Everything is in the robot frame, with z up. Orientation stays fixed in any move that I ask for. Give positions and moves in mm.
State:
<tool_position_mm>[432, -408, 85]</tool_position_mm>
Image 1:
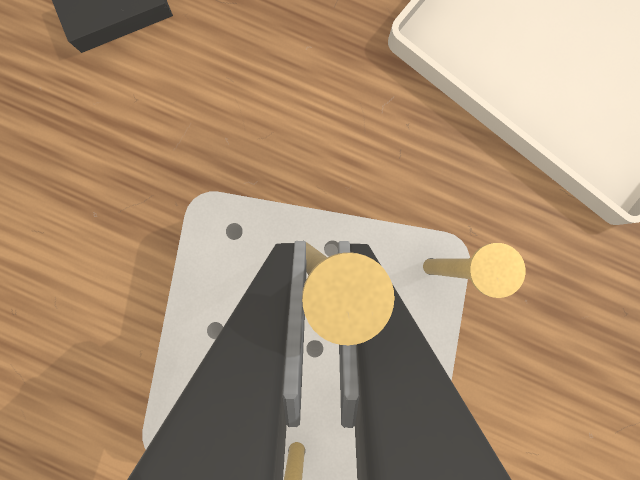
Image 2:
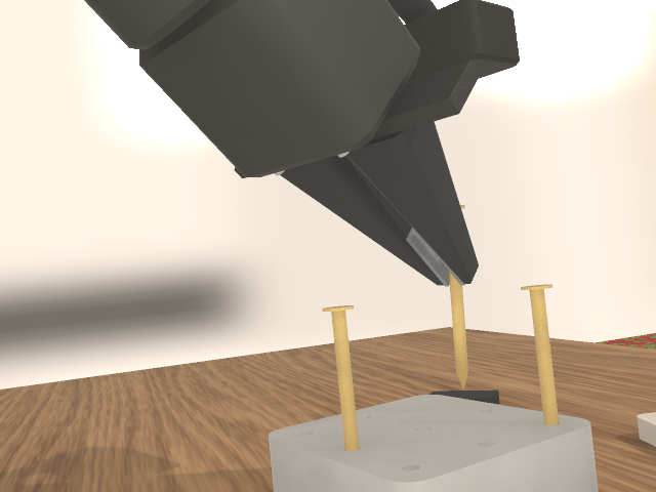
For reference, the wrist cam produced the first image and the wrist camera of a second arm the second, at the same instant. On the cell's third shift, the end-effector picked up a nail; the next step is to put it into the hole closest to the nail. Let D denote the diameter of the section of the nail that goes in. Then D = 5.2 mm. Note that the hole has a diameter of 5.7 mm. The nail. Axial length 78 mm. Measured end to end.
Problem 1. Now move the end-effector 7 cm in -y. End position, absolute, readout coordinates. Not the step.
[432, -478, 85]
